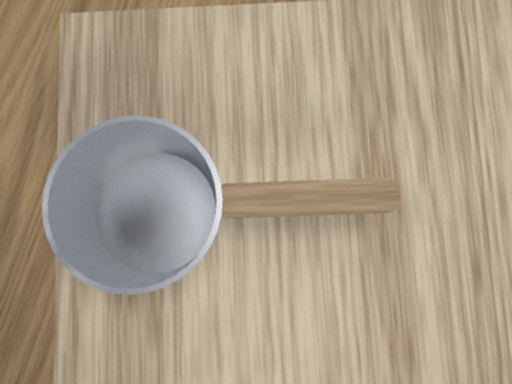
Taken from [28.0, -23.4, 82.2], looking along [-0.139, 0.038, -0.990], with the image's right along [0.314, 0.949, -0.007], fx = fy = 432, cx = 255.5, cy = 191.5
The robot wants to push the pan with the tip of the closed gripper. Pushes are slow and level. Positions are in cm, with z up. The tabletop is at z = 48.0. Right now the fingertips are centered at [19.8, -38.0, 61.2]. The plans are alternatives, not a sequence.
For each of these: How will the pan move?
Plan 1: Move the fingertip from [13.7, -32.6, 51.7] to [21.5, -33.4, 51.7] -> It slides, and turns counterclockwise by about 25° (seen from above).
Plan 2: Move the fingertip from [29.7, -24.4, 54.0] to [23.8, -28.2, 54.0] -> It slides along with almost no turn.
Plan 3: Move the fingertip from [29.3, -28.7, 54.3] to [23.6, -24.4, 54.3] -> It slides, and turns counterclockwise by about 20° (seen from above).
